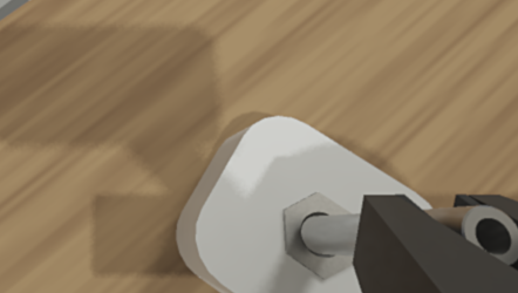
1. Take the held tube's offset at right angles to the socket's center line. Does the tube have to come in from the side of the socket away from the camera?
No
